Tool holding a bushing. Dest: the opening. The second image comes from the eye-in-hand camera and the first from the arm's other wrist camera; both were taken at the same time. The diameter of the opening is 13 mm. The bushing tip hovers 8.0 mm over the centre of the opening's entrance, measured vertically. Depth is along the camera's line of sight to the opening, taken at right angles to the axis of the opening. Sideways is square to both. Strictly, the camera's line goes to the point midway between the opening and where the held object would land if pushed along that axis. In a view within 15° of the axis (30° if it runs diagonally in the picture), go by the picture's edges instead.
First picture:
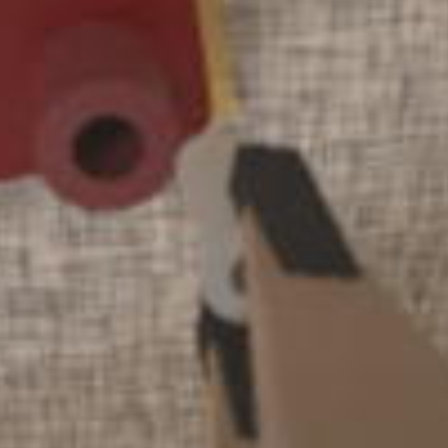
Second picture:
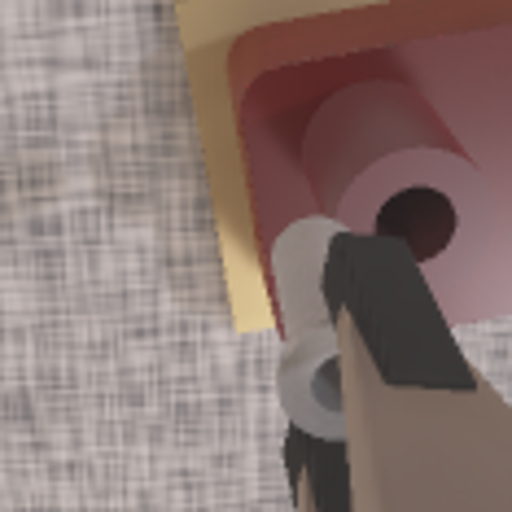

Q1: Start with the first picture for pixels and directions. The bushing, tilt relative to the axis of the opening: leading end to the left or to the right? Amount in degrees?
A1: Left, 2.5°

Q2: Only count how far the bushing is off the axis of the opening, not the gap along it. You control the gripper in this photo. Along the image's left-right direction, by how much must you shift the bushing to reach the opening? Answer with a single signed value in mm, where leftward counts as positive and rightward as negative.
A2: +16.6 mm

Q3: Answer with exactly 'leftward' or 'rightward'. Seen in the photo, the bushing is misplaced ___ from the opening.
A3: rightward
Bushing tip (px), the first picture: (212, 165)
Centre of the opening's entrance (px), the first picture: (108, 149)
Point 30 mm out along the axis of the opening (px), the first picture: (121, 238)
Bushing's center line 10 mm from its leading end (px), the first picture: (225, 193)
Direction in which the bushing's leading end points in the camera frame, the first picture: [-0.06, -0.42, 0.90]
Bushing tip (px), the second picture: (314, 255)
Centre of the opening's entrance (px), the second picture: (415, 225)
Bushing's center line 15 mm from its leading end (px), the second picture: (327, 307)
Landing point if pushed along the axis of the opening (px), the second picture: (306, 231)
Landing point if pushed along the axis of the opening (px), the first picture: (205, 144)
